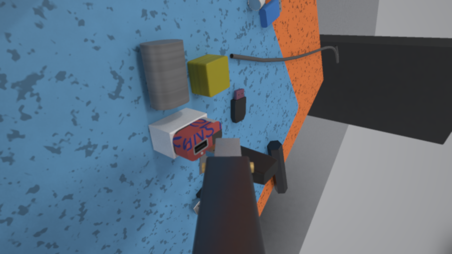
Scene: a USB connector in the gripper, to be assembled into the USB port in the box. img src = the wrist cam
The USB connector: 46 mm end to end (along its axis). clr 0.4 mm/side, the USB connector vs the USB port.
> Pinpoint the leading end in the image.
(211, 149)
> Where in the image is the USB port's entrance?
(201, 146)
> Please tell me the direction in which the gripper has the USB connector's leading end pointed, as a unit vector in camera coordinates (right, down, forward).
[-0.79, -0.24, 0.56]
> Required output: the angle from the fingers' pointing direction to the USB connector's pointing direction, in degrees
53°
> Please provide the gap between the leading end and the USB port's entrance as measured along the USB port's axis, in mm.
7 mm
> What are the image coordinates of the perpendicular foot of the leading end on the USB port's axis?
(209, 149)
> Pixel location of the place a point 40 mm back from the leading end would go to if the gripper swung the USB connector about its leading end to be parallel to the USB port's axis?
(262, 168)
